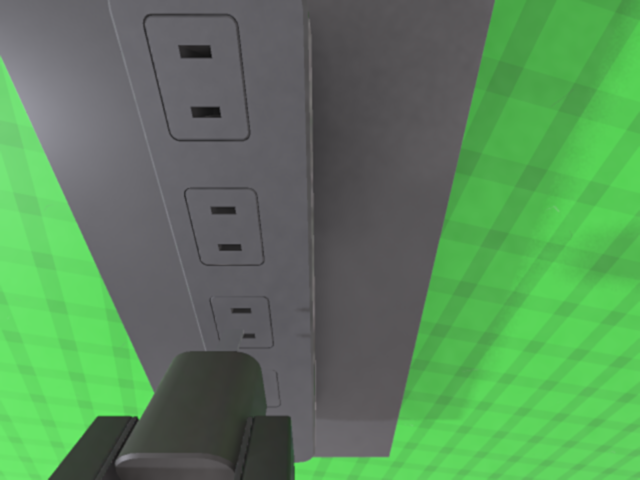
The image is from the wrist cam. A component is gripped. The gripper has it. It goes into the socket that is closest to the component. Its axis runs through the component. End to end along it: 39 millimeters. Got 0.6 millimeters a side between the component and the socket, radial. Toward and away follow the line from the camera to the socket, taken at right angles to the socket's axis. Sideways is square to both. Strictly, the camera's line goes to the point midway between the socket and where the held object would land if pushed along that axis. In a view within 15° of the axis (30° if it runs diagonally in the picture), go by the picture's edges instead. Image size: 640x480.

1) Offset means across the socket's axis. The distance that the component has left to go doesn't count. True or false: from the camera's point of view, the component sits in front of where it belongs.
True
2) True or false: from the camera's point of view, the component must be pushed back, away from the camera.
True
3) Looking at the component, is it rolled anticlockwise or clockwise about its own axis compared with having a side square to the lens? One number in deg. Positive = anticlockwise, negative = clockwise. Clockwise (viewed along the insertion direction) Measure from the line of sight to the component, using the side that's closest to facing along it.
21
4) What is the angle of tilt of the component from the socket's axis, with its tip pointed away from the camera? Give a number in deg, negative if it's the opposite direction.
0
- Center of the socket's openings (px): [243, 323]
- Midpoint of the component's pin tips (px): [237, 343]
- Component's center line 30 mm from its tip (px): [203, 443]
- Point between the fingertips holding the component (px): [202, 440]
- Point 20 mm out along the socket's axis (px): [227, 371]
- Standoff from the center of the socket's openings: 10 mm
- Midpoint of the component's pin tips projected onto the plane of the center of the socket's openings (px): [244, 321]
